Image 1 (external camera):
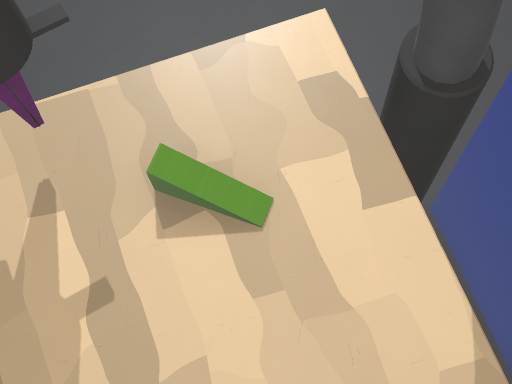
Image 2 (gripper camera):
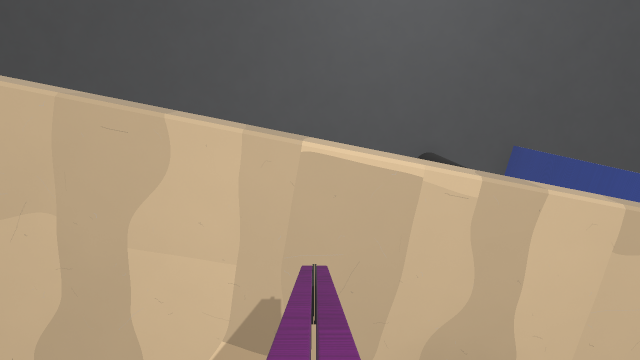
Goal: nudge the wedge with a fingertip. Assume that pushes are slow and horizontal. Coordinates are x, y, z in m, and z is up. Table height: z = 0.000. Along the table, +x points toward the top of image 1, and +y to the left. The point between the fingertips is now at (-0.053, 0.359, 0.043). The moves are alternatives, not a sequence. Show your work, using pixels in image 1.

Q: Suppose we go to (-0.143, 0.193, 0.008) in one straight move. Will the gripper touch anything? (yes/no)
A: Path of the gripper's tip: (36, 120) to (220, 223)
Height above the table: 0.043 m to 0.008 m
After 0.109 m, a finger hits the wedge at (146, 171).
Answer: yes

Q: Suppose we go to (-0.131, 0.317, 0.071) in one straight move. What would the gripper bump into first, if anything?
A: Path of the gripper's tip: (36, 120) to (64, 186)
Height above the table: 0.043 m to 0.071 m
Nothing is in the way.
Answer: Nothing
